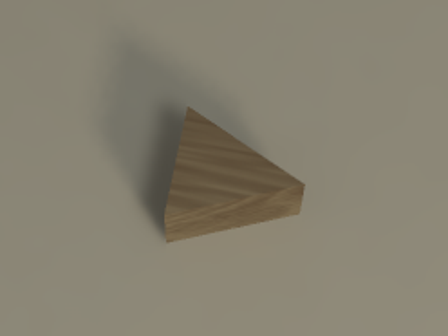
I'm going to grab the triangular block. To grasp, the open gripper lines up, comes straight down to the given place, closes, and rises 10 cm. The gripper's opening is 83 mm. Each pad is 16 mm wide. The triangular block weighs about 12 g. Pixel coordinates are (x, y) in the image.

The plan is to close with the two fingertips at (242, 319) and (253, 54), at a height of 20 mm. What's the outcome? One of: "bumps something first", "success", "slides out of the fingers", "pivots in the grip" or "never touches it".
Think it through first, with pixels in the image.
Way in: clear.
The fingers overlap it by 9 mm from their tips.
Width at the pads: 21 mm
Once gripped, the pads press on it about 25° from head-on.
Weight: about 12 g
Center of mass: (218, 183), 8 mm horizontally from the middle of where it's gripped
The pads can hold that.
Answer: success
